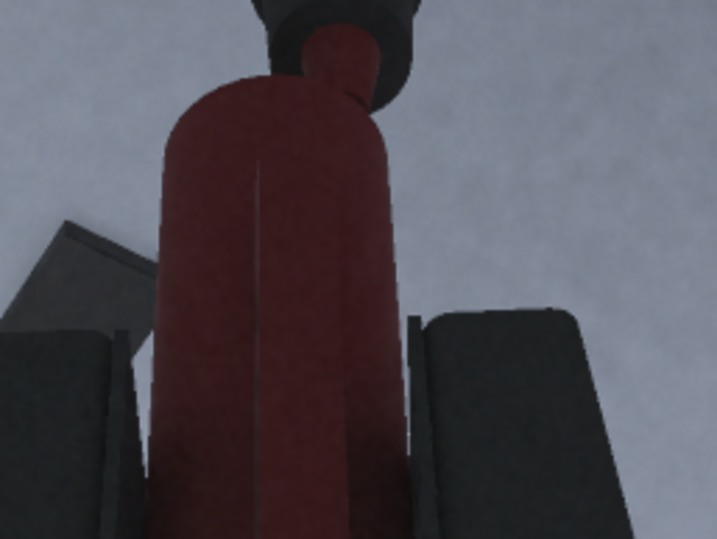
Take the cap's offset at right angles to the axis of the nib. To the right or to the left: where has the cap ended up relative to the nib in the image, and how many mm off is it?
To the left, 4 mm
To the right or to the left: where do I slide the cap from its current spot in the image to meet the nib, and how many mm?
To the right, 4 mm
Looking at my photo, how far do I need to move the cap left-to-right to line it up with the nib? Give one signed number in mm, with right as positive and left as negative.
+4 mm
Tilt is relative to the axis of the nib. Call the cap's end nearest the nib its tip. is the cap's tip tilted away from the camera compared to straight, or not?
no
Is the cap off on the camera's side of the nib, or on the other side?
the other side
